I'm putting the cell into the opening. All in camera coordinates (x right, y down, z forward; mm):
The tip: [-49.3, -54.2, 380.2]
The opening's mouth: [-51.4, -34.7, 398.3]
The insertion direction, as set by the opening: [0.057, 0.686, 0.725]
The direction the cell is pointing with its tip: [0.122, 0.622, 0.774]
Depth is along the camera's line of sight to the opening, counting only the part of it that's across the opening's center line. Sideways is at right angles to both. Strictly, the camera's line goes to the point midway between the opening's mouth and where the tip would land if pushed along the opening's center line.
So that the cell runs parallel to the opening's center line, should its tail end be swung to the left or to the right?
Right
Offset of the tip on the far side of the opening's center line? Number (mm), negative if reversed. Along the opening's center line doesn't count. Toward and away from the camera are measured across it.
1
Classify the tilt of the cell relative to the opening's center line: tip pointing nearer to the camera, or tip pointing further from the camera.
Further
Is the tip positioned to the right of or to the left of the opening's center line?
Right
